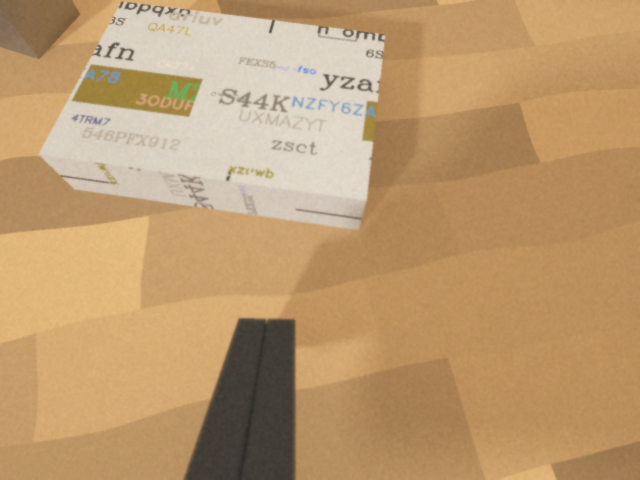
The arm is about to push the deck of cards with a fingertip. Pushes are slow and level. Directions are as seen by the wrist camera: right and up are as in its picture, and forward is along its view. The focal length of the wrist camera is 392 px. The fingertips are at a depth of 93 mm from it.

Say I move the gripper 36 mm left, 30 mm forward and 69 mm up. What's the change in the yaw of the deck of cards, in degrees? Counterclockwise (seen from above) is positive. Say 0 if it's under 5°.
-29
